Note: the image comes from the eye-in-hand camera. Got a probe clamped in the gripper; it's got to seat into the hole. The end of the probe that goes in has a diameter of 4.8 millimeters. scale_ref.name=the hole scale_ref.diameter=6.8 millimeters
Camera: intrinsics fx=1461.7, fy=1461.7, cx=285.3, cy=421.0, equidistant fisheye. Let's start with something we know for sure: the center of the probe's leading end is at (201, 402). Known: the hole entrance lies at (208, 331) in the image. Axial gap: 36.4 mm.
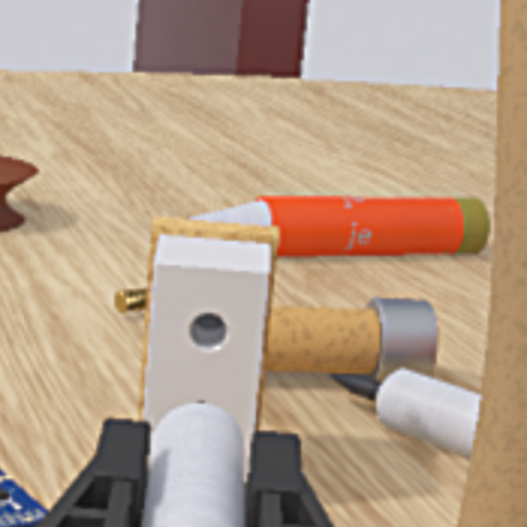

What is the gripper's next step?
It's lined up and straight, so push it straight in.
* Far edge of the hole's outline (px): (207, 349)
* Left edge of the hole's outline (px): (189, 330)
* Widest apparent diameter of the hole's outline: 38 px
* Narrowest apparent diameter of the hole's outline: 35 px
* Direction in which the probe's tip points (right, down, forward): [-0.03, -0.36, 0.93]
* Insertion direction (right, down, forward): [-0.03, -0.37, 0.93]
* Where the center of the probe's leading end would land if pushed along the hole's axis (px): (207, 330)
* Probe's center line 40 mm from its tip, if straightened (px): (192, 511)
